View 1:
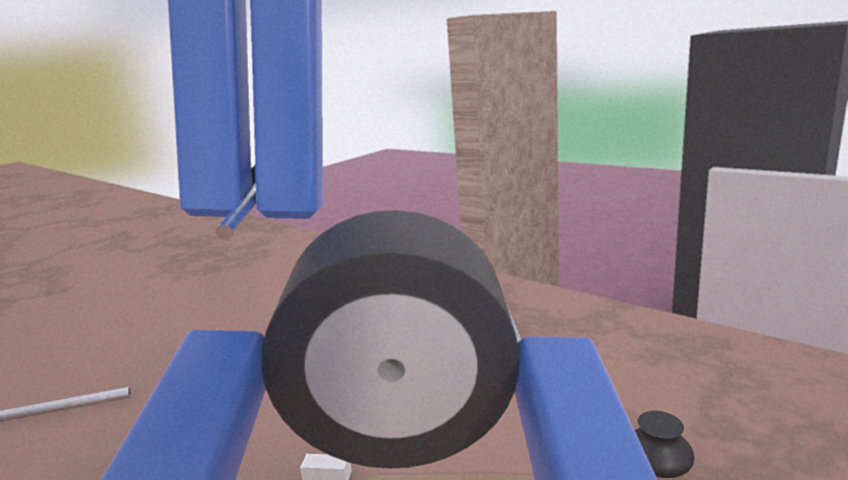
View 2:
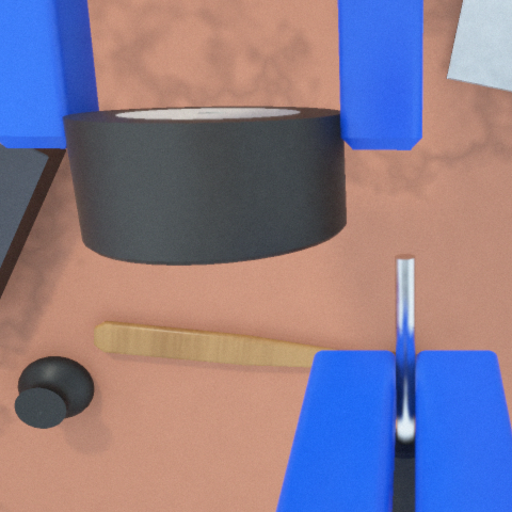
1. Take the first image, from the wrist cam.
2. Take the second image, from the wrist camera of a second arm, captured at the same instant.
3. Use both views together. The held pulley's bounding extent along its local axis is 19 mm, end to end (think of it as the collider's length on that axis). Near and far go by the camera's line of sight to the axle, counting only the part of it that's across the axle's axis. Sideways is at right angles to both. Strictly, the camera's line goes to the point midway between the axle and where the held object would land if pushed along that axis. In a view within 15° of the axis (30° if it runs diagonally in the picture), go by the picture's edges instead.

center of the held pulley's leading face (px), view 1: [394, 310]
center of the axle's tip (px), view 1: [224, 232]
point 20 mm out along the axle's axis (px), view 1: [183, 283]
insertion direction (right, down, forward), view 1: [-0.02, -0.39, 0.92]
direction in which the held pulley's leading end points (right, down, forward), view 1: [-0.02, -0.39, 0.92]
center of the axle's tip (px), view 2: [405, 256]
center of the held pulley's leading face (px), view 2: [222, 229]
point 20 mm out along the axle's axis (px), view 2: [404, 116]
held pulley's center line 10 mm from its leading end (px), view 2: [217, 170]
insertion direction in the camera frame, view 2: [0.00, 0.96, 0.29]
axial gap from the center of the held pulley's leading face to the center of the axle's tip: 0 mm
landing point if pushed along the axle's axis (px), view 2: [223, 230]
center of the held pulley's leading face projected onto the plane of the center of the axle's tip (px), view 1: [394, 309]
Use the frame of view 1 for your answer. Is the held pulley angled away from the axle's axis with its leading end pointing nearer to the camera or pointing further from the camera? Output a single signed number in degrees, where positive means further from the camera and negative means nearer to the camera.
0.0
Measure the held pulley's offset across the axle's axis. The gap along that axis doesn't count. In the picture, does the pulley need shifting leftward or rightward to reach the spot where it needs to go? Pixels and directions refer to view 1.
It needs shifting leftward.
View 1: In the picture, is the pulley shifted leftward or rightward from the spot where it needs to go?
It's shifted rightward.
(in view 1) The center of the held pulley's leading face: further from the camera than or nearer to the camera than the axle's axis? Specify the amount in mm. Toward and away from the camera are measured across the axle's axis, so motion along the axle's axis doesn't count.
further, 4 mm
